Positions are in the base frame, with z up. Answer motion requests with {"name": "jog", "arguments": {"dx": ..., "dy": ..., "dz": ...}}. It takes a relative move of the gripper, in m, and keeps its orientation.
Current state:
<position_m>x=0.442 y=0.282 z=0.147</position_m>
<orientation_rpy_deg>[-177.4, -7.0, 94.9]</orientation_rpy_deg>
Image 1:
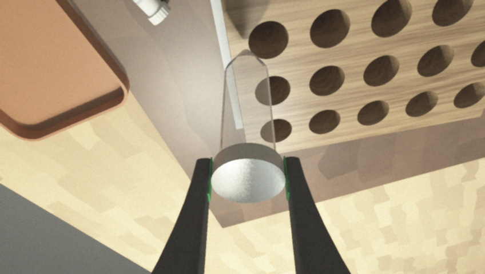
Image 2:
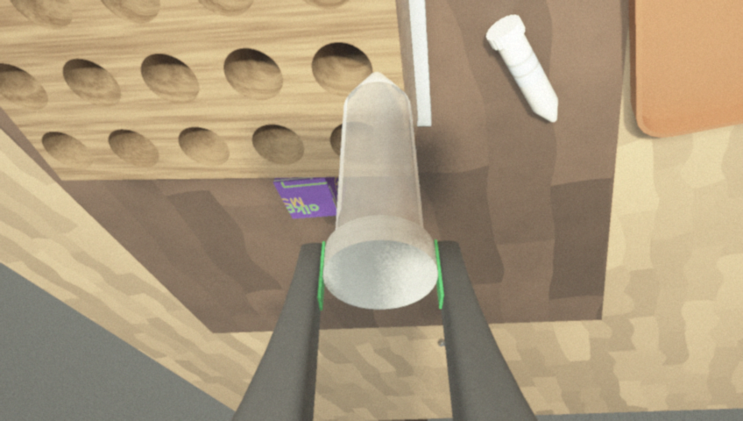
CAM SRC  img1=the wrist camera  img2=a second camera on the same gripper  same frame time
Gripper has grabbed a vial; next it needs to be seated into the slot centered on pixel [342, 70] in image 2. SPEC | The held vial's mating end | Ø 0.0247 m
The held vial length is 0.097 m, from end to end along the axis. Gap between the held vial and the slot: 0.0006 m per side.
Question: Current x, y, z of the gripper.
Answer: x=0.442 y=0.282 z=0.147
